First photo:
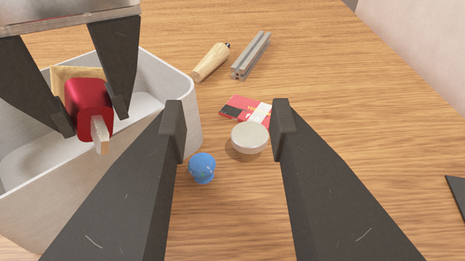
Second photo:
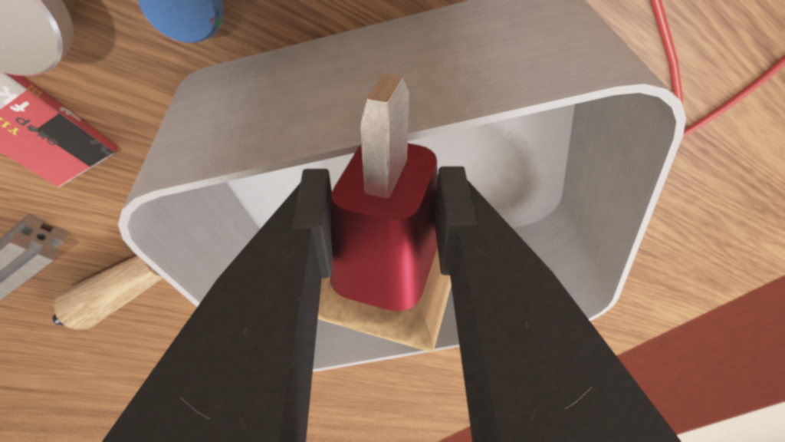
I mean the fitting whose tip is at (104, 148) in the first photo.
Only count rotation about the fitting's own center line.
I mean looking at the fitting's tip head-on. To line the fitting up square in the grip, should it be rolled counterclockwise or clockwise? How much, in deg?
counterclockwise, 19.2°
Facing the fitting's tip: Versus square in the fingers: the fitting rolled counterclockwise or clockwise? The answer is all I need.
clockwise
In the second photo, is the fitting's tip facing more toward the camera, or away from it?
toward
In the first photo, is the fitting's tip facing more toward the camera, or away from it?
toward
